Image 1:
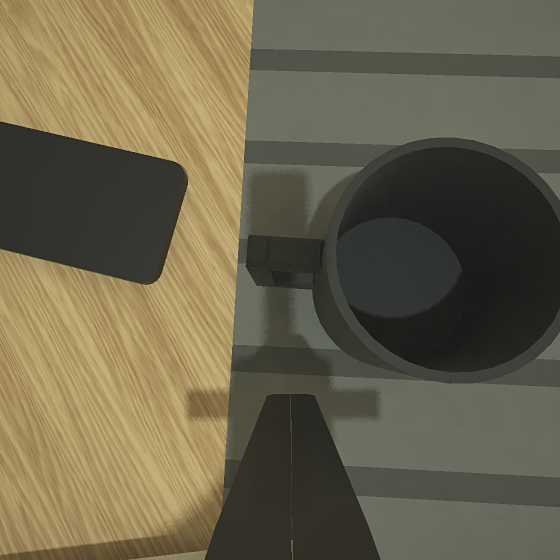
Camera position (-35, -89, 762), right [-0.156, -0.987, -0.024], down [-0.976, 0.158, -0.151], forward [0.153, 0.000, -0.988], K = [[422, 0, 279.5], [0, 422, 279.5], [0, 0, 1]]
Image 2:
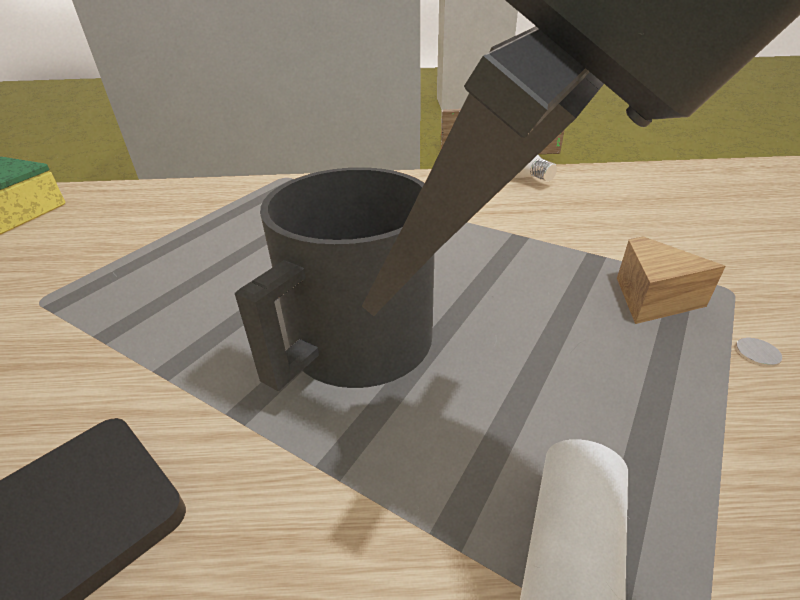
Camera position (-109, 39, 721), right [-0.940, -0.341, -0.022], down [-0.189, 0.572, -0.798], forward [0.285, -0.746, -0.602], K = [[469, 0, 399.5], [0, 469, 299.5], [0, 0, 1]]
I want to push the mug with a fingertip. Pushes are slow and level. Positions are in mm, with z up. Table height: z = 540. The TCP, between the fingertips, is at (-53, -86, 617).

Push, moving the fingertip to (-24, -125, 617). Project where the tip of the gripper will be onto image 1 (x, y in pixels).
(387, 297)

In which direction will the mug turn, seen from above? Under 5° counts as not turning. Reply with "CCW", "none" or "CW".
none

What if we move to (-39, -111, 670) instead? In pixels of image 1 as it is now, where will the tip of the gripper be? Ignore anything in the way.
(394, 347)

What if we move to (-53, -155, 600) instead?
(473, 364)

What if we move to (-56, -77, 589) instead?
(268, 402)

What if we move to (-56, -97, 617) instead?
(325, 405)
